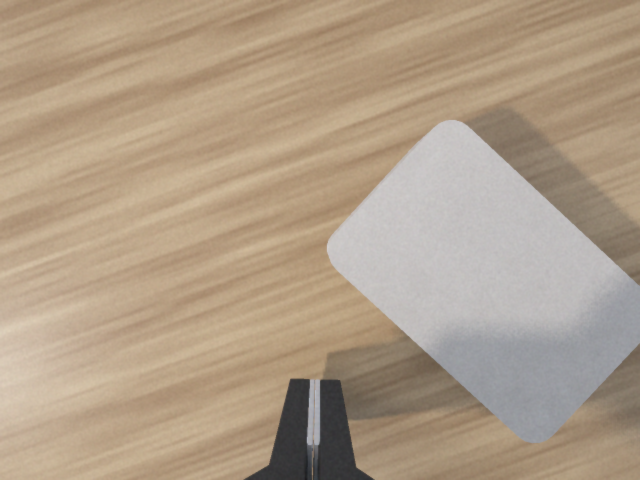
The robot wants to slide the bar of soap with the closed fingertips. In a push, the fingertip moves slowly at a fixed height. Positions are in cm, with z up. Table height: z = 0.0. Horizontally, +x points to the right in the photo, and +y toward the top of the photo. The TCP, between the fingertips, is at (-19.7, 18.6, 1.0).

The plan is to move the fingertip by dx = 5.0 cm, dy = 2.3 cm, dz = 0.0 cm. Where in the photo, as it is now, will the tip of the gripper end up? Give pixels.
(480, 334)

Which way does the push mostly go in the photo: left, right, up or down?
right

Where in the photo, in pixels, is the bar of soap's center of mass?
(476, 278)

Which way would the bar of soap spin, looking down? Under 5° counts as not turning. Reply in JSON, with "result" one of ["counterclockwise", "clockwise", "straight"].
{"result": "counterclockwise"}
